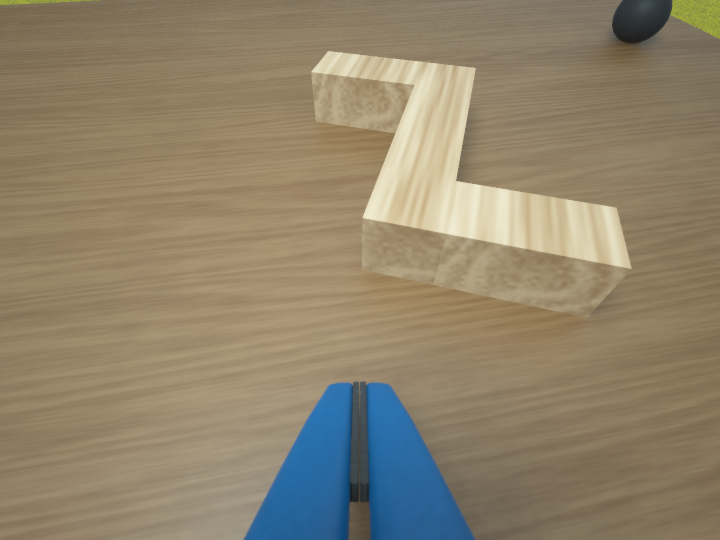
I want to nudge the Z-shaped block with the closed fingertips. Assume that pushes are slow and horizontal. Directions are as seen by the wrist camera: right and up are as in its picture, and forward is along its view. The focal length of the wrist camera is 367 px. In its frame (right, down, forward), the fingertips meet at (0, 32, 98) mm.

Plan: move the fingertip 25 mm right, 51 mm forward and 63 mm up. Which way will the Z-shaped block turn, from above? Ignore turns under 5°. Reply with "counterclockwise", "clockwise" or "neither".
neither
